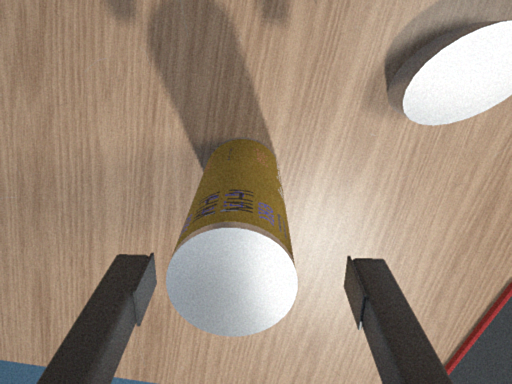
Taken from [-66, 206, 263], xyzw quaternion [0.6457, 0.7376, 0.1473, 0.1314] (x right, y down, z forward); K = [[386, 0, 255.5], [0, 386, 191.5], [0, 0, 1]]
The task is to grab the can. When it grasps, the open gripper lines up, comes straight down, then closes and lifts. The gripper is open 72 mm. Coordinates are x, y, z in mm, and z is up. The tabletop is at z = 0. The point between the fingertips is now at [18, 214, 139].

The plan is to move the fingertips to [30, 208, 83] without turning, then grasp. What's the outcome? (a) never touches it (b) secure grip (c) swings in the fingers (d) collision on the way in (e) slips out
b

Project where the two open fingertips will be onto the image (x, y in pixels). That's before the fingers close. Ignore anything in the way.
[168, 224] and [305, 227]

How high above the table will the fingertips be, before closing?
83 mm

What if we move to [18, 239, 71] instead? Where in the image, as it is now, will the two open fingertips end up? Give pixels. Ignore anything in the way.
[231, 201] and [362, 203]

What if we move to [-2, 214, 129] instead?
[163, 209] and [351, 213]
